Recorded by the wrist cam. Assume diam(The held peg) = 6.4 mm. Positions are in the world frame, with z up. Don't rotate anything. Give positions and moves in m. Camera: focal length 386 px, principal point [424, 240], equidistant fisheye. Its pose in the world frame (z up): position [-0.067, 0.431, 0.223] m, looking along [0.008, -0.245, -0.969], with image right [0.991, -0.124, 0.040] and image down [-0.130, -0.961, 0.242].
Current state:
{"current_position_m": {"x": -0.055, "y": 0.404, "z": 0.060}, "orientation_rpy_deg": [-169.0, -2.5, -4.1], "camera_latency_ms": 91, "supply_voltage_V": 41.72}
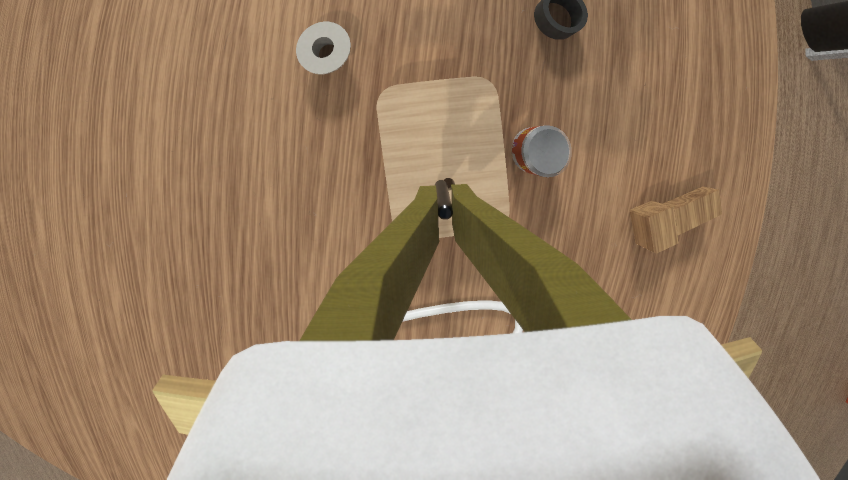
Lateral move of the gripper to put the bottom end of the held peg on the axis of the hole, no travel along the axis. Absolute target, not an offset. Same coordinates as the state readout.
{"x": -0.051, "y": 0.404, "z": 0.060}
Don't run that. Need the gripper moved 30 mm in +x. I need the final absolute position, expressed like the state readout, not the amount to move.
{"x": -0.025, "y": 0.404, "z": 0.060}
